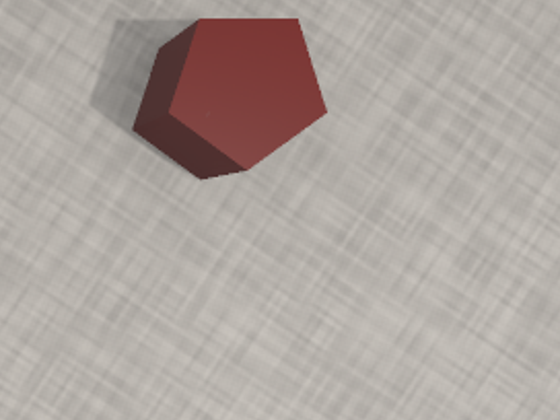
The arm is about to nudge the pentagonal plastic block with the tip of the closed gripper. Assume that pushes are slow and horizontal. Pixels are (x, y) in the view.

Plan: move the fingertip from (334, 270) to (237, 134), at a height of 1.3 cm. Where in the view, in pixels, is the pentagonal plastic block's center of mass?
(222, 97)

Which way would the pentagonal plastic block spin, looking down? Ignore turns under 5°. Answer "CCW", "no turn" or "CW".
no turn
